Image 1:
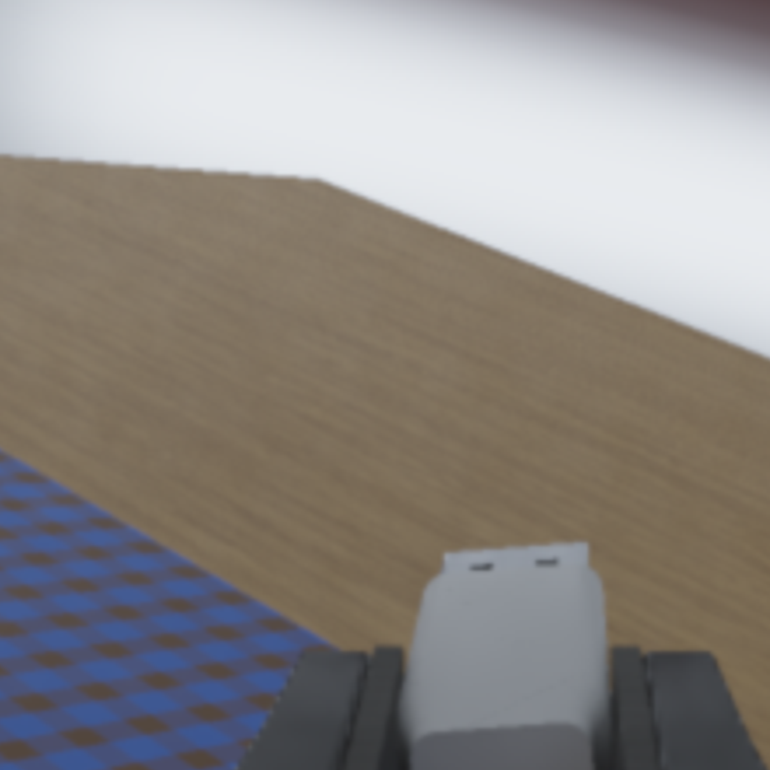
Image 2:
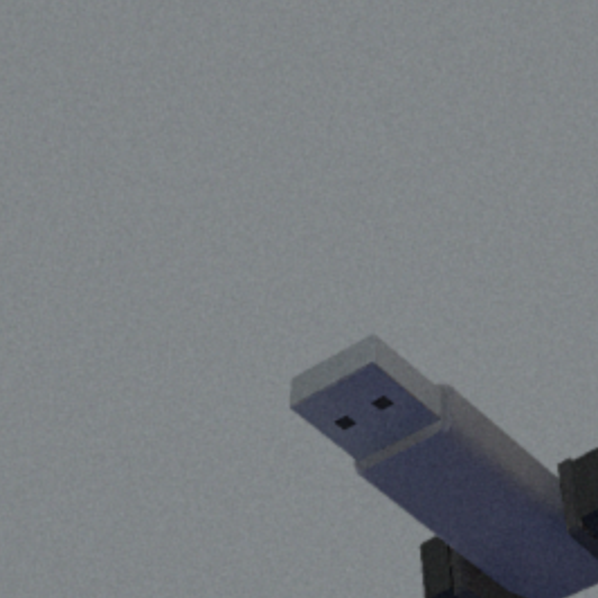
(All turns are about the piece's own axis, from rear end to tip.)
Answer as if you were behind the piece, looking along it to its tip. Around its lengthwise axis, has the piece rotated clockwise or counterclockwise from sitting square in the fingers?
Counterclockwise

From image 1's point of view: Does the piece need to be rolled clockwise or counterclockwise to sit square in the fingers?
Clockwise

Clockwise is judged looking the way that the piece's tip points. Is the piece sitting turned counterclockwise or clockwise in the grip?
Counterclockwise
